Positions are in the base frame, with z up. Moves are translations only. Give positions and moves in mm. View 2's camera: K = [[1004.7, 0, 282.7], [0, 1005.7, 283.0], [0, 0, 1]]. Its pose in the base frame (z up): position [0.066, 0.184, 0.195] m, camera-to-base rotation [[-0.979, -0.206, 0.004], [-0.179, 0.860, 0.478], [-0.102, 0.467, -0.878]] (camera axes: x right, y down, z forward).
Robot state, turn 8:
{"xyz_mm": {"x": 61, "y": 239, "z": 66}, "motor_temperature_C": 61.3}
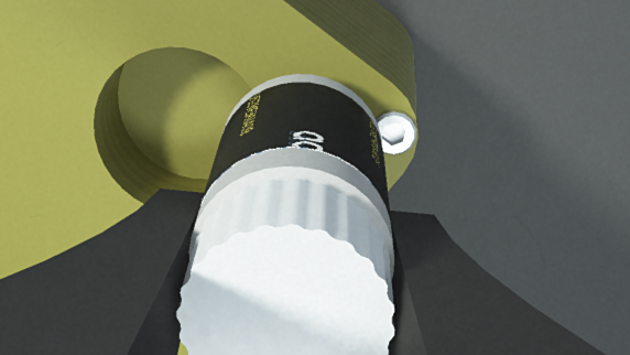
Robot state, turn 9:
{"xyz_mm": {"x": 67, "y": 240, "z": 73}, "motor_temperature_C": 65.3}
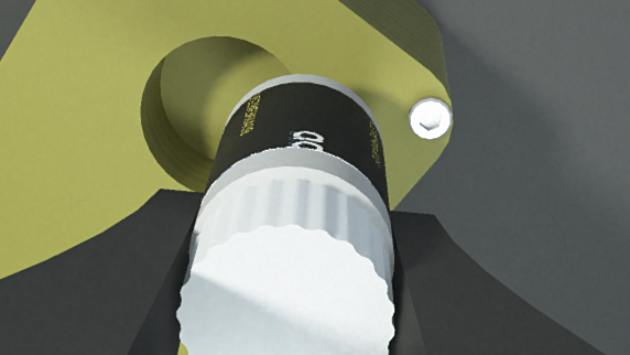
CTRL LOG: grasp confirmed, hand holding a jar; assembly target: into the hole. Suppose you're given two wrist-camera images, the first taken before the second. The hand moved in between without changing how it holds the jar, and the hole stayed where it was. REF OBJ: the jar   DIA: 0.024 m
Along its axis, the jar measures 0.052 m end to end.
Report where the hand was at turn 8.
{"x": 61, "y": 239, "z": 66}
